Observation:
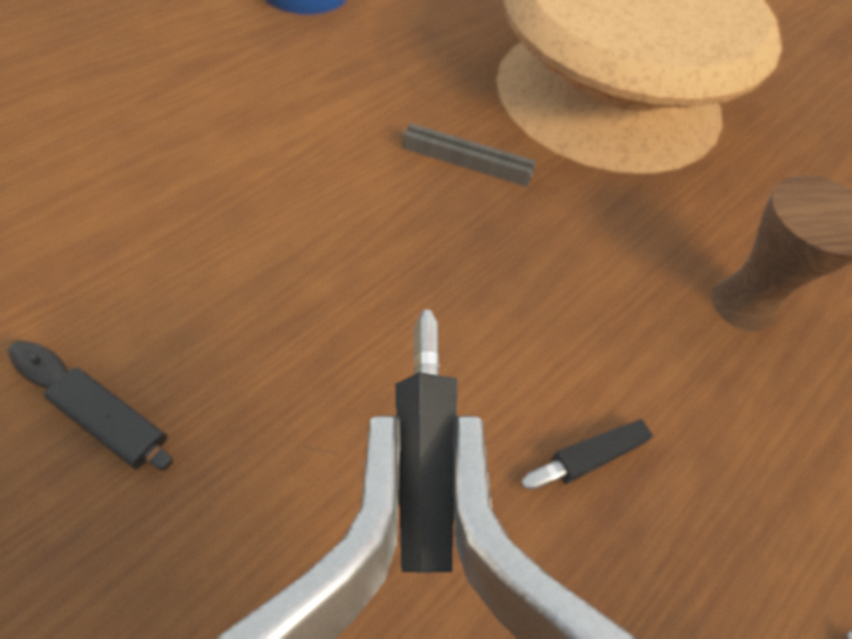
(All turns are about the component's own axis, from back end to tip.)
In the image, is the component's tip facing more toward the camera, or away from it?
Away
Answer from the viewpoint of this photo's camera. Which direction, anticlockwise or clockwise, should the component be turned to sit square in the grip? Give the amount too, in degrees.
Anticlockwise, 31°
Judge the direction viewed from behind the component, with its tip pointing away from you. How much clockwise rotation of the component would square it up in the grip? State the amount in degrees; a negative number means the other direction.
-31
